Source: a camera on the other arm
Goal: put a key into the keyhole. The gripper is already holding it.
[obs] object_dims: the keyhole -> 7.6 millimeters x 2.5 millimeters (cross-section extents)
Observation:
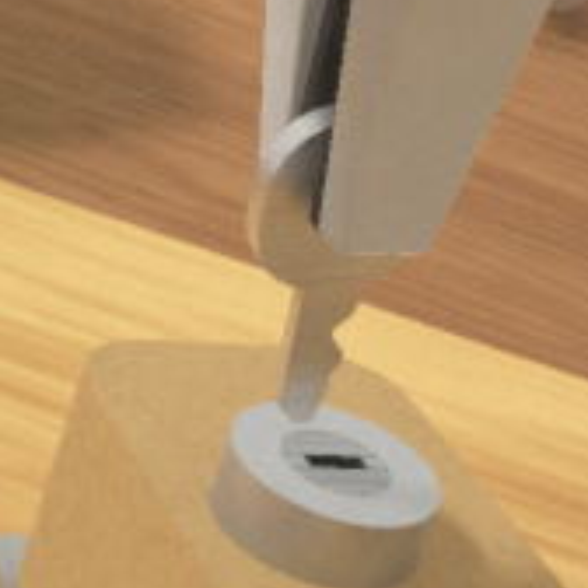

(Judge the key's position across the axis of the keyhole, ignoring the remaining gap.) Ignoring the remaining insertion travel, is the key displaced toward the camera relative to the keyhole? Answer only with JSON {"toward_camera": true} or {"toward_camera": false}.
{"toward_camera": true}

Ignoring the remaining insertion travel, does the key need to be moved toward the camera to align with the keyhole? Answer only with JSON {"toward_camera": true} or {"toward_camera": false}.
{"toward_camera": false}

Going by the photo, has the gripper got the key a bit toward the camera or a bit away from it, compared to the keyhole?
A bit toward the camera, 4.2 mm.

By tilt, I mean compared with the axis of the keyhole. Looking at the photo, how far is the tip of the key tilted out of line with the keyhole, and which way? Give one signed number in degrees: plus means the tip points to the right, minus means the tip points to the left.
5°

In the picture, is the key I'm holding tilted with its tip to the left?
No

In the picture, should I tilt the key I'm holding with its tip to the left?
Yes

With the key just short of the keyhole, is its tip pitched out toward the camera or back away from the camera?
Back away from the camera

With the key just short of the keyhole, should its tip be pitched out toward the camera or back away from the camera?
Out toward the camera

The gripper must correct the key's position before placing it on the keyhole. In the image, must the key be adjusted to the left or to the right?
To the right

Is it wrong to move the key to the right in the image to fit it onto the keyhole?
No

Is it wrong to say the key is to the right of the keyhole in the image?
Yes
